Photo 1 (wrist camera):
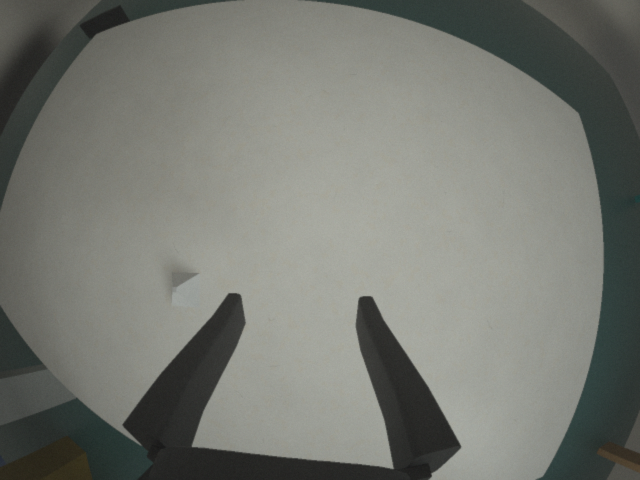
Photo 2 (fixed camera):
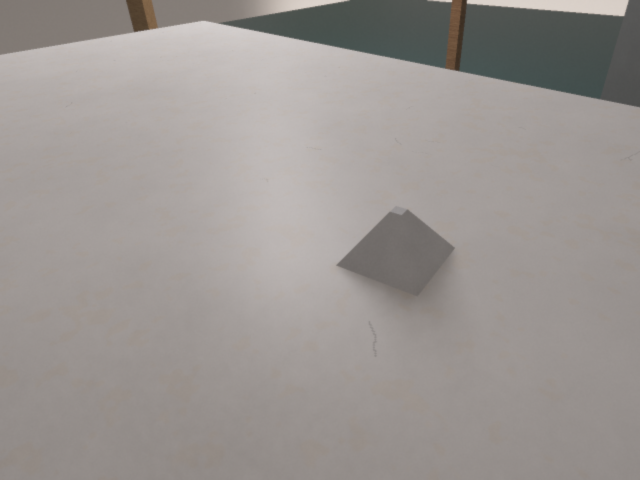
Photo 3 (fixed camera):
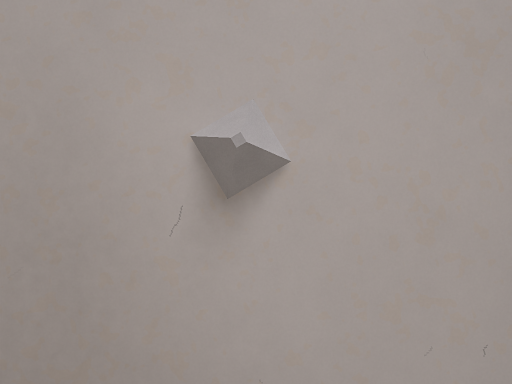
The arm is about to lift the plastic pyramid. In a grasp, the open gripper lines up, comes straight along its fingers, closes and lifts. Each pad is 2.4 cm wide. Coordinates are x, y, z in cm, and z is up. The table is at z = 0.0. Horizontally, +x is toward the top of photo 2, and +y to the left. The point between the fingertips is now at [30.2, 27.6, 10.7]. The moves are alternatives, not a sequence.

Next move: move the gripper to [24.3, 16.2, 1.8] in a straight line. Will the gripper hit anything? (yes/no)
no

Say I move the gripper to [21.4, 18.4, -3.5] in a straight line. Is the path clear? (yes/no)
no

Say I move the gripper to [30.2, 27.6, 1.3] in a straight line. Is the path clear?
Yes.
